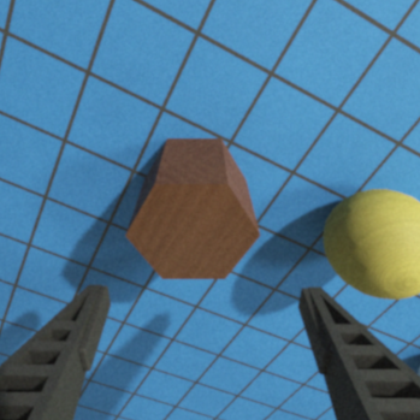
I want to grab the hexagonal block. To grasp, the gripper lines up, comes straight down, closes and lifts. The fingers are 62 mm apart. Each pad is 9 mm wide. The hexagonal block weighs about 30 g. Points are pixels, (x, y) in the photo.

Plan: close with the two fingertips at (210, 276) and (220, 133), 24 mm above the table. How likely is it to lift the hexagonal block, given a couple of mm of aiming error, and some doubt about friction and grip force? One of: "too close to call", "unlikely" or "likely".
likely
